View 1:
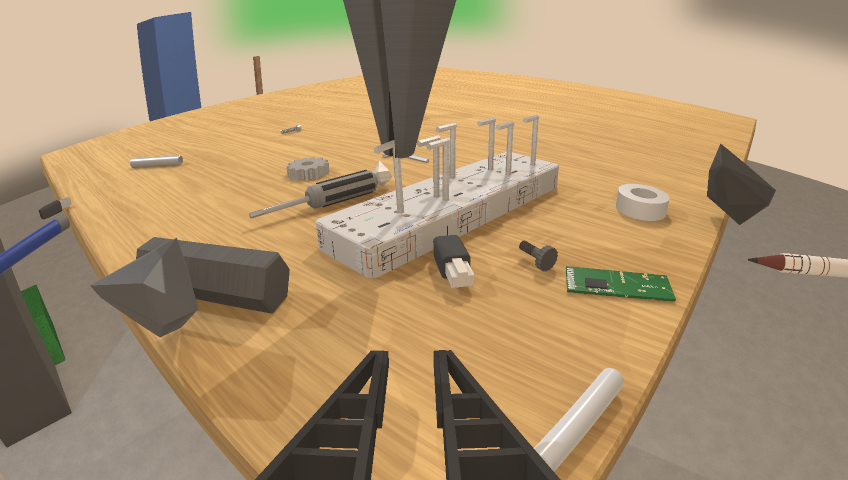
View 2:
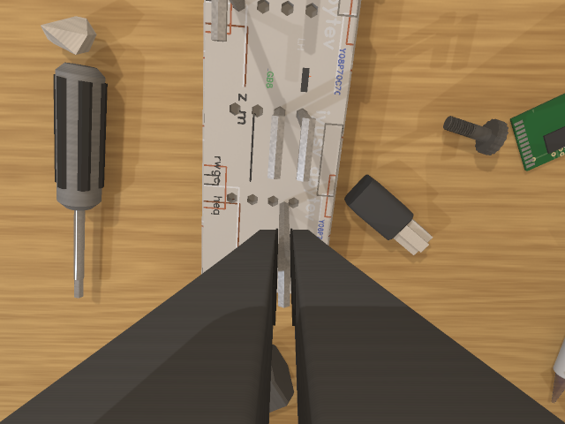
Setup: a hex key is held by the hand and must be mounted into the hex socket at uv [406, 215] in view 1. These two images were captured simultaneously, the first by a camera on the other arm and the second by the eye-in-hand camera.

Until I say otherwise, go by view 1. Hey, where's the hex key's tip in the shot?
(400, 212)
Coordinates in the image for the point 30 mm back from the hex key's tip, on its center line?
(397, 165)
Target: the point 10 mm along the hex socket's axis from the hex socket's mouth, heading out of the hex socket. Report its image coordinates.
(406, 200)
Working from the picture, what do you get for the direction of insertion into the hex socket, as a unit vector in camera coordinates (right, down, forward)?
[0.01, 0.89, 0.45]
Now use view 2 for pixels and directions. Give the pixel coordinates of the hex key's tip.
(284, 206)
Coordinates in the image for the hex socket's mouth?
(293, 202)
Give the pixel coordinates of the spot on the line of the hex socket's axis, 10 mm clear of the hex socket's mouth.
(294, 210)
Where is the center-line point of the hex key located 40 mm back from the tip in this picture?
(284, 254)
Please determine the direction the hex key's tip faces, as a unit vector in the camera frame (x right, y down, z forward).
[0.00, -0.38, 0.93]
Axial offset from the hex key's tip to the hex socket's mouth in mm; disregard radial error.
1.3 mm
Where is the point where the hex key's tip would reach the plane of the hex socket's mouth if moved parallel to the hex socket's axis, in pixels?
(284, 205)
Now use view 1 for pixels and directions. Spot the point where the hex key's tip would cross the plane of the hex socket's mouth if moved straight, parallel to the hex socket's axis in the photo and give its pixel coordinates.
(400, 214)
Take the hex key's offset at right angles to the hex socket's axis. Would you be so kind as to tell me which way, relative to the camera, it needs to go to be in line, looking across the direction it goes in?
Toward the camera
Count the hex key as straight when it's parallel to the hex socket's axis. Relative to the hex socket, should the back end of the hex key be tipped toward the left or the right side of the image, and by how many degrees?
Toward the right side, 2 degrees
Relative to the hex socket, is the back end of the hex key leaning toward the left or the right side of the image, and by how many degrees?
Toward the left side, 2 degrees
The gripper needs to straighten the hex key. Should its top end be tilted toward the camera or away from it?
away
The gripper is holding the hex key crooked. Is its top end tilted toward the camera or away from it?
toward
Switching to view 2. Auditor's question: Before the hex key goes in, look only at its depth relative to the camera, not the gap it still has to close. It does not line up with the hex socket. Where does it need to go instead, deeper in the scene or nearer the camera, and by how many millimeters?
Nearer the camera, 0.8 mm
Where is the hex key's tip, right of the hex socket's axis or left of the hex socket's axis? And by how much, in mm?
left, 3.9 mm
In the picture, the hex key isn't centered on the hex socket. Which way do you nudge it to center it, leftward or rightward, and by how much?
Rightward, 3.9 mm
